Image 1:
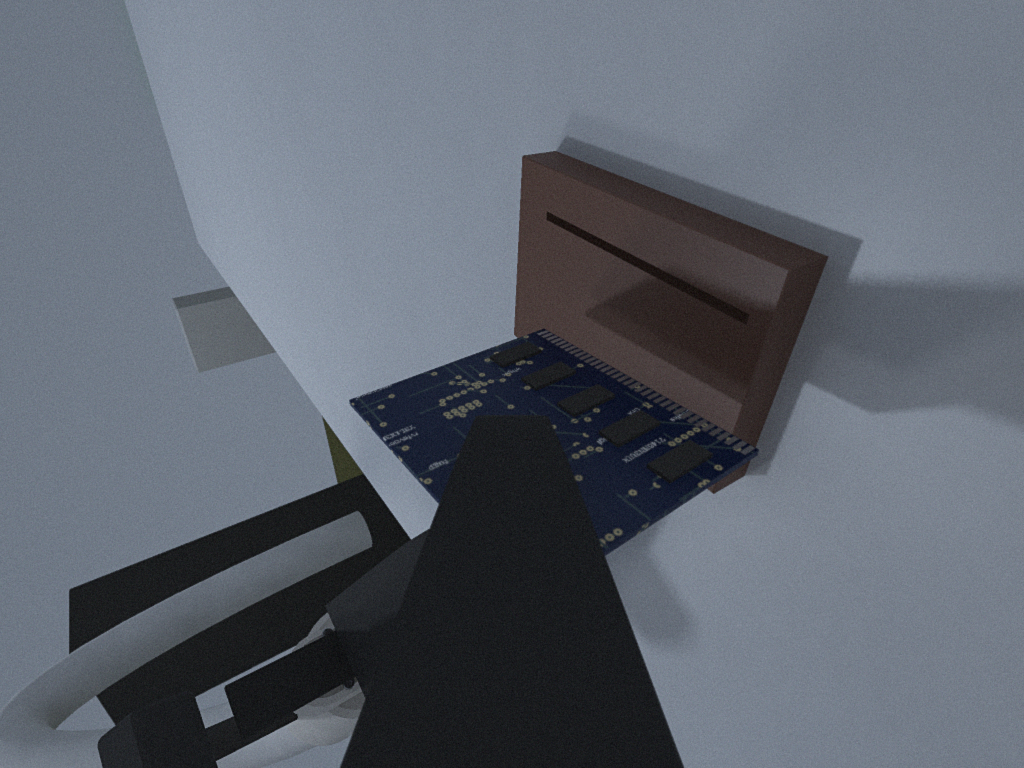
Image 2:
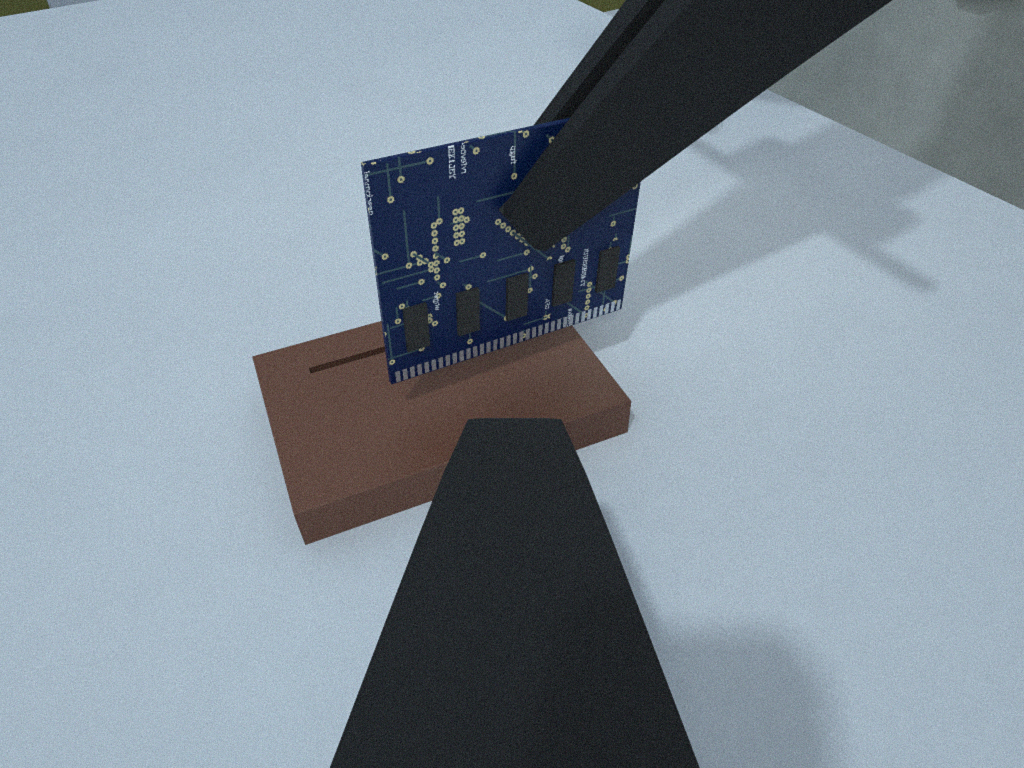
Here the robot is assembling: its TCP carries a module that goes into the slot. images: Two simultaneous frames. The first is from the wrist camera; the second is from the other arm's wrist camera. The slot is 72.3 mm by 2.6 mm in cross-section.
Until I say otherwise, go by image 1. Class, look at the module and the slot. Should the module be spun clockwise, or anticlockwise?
clockwise
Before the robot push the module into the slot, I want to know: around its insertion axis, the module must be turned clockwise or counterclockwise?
Clockwise
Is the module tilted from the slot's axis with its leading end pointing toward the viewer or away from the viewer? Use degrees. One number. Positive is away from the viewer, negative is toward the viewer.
+1
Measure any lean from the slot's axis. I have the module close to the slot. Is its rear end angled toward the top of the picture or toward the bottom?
Bottom
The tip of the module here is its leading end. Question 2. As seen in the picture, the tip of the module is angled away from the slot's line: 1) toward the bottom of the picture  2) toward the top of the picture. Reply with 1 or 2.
2
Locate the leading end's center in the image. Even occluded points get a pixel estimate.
(633, 381)
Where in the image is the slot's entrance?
(630, 259)
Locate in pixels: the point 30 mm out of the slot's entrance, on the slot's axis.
(536, 284)
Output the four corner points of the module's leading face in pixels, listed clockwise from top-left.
(547, 329), (753, 445), (752, 451), (547, 334)
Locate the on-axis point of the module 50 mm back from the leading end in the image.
(466, 459)
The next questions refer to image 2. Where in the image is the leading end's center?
(512, 343)
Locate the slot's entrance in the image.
(429, 336)
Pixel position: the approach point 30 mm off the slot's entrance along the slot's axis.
(417, 252)
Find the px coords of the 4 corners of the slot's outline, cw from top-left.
(310, 367), (535, 303), (538, 308), (312, 373)
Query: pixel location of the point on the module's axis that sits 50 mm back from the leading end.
(516, 176)
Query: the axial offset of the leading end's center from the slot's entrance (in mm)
10.0 mm
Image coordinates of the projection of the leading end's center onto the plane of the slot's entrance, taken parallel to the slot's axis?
(513, 369)
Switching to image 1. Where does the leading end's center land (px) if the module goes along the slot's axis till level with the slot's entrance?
(661, 369)
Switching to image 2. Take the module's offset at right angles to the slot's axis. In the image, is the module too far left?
No
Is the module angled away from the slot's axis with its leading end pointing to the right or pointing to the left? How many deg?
Left, 3°
